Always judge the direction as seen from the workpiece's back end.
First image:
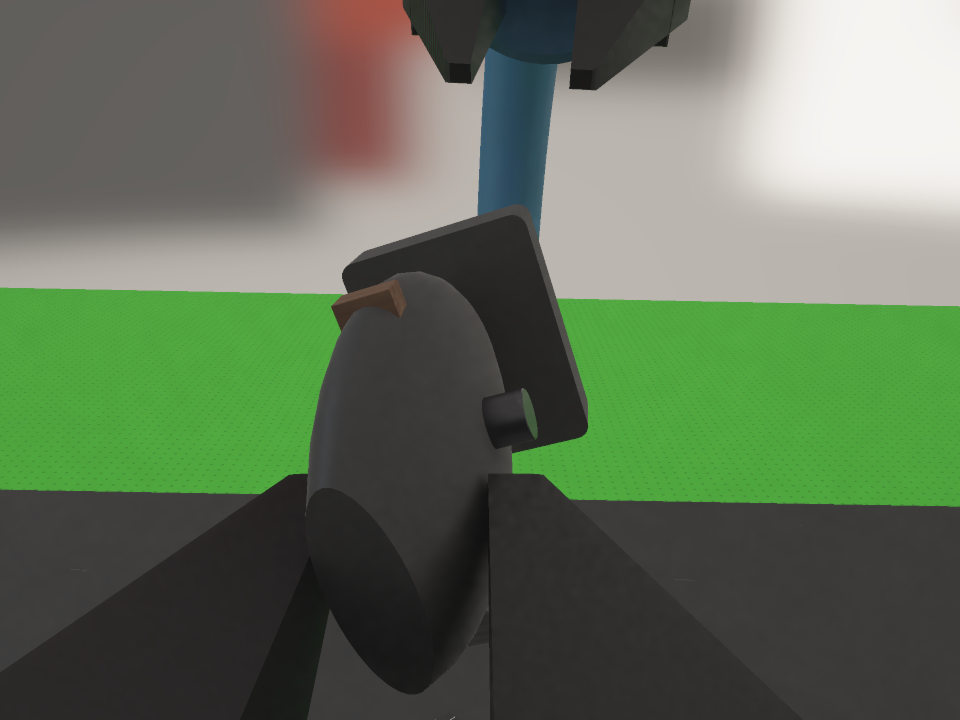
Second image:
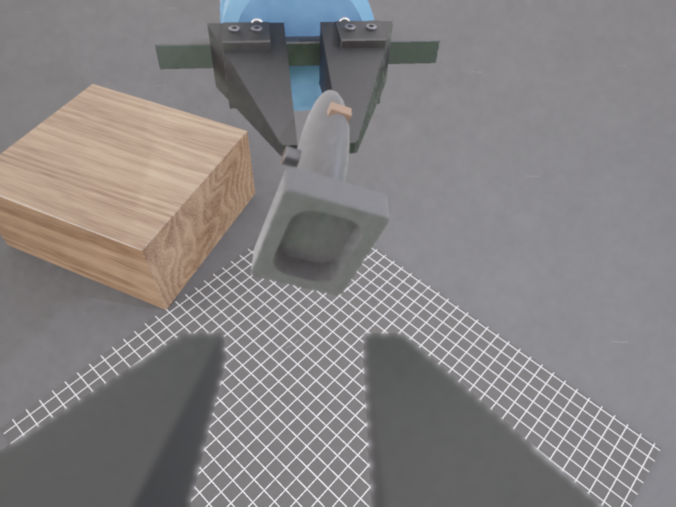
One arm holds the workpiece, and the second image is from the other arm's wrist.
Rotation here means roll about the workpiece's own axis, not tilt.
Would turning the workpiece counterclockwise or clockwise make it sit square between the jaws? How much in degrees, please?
clockwise, 18°
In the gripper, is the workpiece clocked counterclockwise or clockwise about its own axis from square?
counterclockwise
